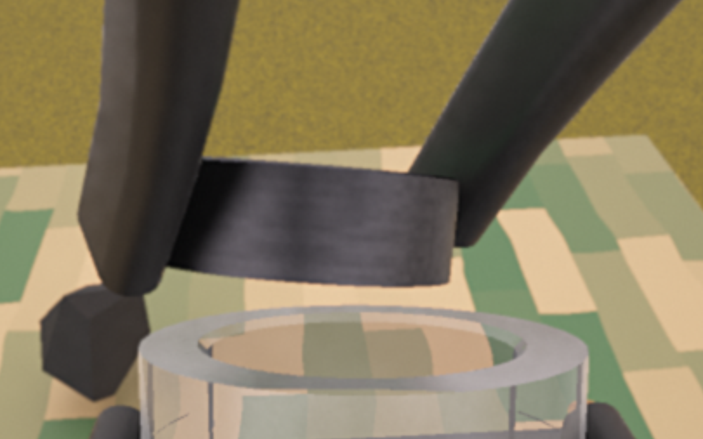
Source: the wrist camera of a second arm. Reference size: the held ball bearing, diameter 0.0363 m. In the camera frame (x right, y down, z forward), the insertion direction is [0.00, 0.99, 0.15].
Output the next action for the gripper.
Swing the held ball bearing's tail end 5° to the left and 2° toward the viewer, pivoting on its leading end. Shift the held ball bearing 0.78 cm to the right and 0.20 cm away from the viewer. Then slide it straight in.
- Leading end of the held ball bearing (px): (295, 268)
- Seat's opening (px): (360, 339)
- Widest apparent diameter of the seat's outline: 310 px
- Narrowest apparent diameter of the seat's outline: 62 px
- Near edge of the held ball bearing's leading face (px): (289, 282)
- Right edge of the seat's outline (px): (514, 339)
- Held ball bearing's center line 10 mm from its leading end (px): (301, 183)
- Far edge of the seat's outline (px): (356, 313)
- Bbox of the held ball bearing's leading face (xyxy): [139, 253, 449, 287]
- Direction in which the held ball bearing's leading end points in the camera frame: [-0.08, 0.99, 0.11]
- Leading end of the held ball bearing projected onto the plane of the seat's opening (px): (295, 342)
